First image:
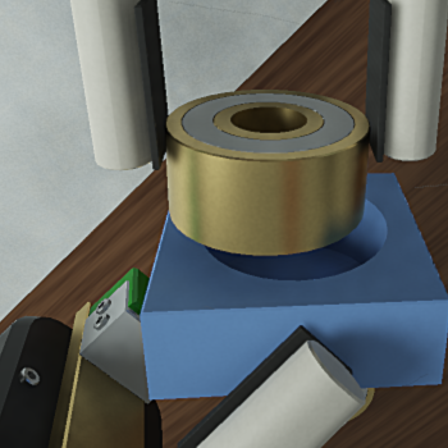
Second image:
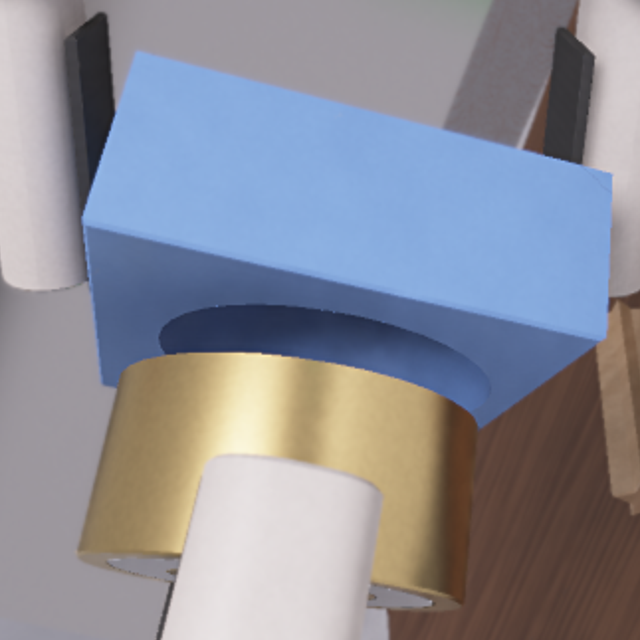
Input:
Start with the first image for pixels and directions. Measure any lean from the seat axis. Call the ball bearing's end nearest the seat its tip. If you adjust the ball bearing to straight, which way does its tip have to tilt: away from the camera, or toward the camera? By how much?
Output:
Away from the camera, 2 degrees
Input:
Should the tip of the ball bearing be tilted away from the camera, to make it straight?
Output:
Yes
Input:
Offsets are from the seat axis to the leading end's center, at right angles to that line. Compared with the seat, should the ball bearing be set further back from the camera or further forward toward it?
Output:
Further back
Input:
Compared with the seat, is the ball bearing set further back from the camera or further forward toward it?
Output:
Further forward
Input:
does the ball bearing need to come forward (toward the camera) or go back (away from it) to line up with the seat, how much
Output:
back, 3 mm
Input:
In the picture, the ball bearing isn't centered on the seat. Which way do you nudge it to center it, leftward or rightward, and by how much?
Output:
Rightward, 6 mm
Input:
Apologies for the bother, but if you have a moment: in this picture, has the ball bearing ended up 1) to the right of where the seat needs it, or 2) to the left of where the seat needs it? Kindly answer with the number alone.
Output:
2
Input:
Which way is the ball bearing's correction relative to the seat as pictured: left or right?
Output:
Right
